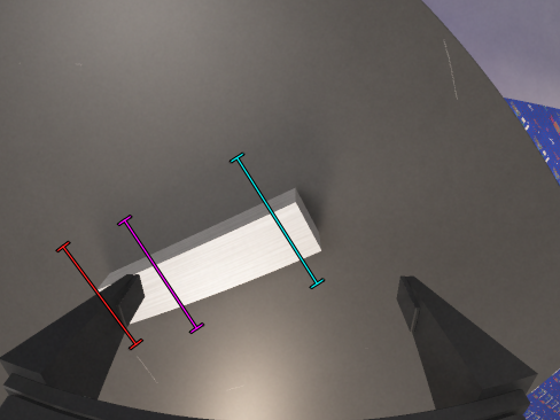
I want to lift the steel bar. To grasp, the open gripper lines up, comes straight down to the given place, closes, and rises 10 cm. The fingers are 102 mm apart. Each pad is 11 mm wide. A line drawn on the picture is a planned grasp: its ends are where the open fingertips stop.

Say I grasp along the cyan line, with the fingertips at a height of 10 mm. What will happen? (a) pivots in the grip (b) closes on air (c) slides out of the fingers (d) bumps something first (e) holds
a
